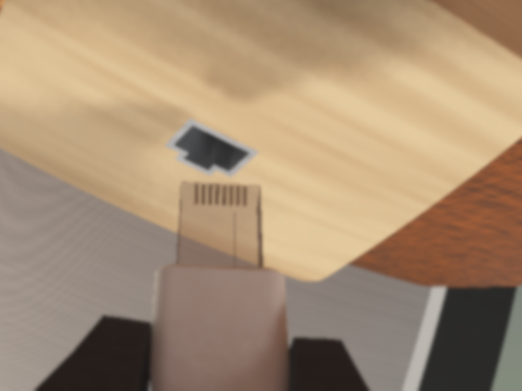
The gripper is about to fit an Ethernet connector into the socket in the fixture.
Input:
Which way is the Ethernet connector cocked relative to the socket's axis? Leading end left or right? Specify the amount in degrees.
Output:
Left, 5°

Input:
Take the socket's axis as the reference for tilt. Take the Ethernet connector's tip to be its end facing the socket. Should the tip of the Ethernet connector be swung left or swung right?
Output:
It should be swung right.

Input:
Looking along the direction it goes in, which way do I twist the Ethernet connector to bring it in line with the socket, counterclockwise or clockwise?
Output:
Twist it 29° clockwise.

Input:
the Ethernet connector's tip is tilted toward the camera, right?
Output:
yes

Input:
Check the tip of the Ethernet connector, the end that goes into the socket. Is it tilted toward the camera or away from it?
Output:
Toward the camera

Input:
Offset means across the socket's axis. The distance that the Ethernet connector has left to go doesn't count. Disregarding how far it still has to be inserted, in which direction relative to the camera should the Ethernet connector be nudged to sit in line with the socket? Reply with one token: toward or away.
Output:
away
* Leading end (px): (220, 194)
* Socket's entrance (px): (211, 149)
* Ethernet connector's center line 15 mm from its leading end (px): (219, 282)

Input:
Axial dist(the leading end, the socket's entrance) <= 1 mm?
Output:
No
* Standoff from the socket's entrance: 19.0 mm
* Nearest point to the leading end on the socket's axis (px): (200, 233)
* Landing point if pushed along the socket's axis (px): (230, 107)
